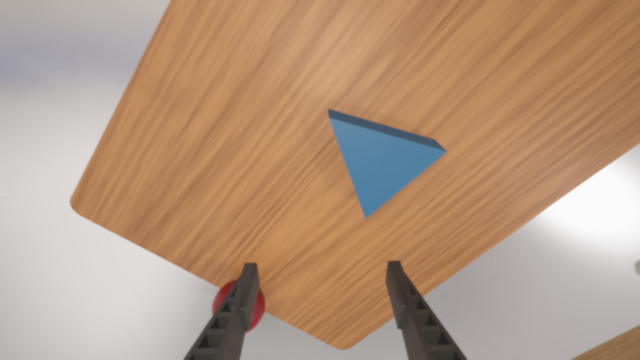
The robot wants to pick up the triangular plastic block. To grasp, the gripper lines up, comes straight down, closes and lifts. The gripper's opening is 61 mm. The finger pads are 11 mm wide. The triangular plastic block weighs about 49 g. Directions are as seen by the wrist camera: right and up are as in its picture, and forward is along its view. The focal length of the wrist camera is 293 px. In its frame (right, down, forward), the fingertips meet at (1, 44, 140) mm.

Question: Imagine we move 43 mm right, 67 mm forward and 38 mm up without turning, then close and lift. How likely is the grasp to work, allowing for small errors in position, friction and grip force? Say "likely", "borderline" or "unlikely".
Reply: borderline

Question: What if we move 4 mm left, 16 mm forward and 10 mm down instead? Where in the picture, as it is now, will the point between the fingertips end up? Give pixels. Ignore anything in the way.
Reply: (315, 281)

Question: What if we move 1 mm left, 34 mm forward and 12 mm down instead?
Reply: (320, 274)

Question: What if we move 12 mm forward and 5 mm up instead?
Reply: (322, 256)

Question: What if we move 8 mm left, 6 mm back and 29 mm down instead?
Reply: (304, 339)

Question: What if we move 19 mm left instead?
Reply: (283, 272)

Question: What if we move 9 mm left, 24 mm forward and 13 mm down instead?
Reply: (306, 282)

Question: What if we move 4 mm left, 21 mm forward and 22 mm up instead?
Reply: (315, 219)

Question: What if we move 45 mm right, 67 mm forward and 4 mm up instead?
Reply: (384, 236)
